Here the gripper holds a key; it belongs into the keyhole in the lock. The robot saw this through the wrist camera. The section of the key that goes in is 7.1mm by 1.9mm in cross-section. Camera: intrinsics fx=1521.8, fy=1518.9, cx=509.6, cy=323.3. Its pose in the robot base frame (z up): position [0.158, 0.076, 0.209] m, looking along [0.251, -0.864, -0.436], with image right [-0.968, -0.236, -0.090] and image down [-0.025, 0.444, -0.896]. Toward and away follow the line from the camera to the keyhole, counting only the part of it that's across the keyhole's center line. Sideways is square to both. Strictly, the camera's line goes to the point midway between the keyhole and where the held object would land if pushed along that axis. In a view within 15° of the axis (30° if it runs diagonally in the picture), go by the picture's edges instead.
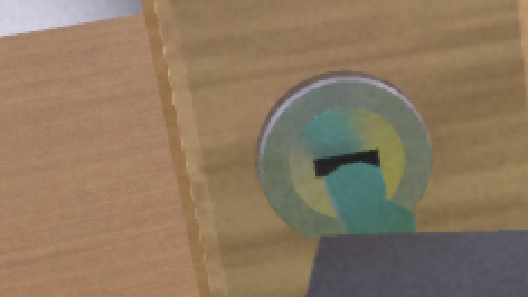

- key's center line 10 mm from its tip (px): (368, 201)
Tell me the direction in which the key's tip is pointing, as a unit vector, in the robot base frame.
[0.47, -0.88, 0.00]
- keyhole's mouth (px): (347, 163)
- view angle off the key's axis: 20 deg
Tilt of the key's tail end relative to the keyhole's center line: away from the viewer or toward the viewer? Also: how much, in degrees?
0 deg
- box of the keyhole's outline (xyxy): [313, 148, 380, 178]
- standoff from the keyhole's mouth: 3.2 mm
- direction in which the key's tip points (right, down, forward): [-0.25, -0.40, 0.88]
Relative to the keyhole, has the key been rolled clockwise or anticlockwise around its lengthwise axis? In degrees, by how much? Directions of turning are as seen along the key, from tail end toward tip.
0 deg
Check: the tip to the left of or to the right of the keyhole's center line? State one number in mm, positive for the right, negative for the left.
0.2
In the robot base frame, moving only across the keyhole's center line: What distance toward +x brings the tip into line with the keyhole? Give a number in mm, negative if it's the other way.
0.1
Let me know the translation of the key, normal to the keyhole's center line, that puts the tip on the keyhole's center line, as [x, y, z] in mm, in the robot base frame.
[0.1, 0.1, 0.0]
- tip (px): (353, 171)
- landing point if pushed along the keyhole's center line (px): (348, 162)
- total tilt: 0 deg
